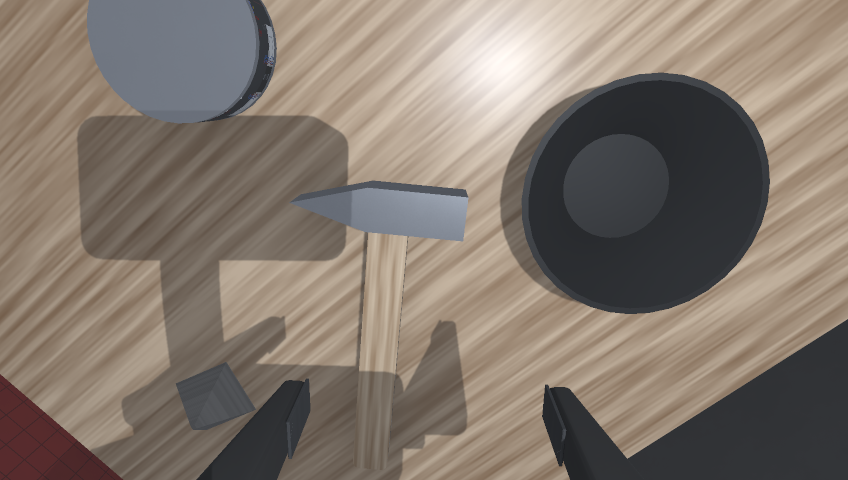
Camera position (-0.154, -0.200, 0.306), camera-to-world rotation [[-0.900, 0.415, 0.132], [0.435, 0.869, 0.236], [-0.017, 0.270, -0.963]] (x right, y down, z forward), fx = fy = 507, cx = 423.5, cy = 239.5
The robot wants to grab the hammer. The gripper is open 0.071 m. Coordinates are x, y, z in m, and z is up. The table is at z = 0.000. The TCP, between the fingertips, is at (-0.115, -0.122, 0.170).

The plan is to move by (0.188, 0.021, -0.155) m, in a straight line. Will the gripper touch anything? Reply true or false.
false

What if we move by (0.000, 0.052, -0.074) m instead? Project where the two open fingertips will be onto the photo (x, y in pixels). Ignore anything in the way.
(401, 394) and (552, 398)

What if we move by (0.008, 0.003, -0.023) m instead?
(309, 373) and (510, 378)

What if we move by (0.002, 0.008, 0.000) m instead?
(316, 418) and (546, 424)

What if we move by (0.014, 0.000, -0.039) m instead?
(302, 351) and (488, 355)
